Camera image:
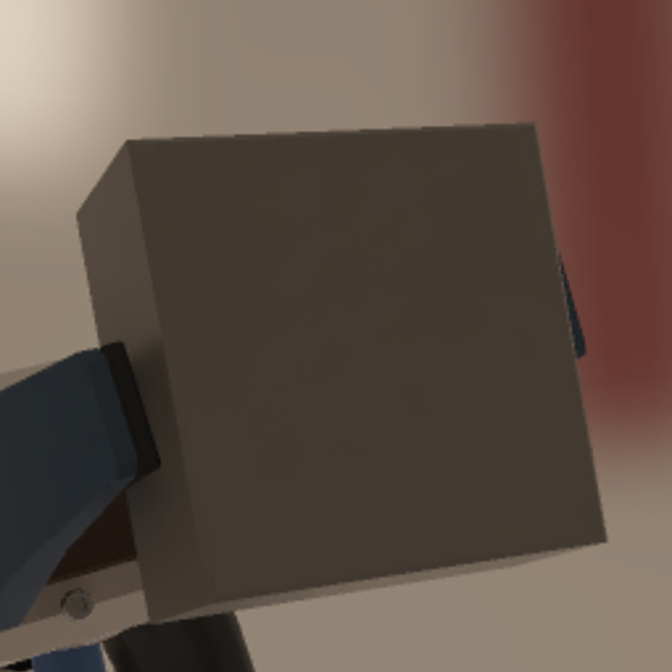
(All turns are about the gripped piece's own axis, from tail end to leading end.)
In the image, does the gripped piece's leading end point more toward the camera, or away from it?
toward
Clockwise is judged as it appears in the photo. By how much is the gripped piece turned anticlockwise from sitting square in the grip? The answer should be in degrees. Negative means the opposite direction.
-8
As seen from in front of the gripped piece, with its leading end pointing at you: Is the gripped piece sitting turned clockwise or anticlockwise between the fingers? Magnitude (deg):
8° clockwise
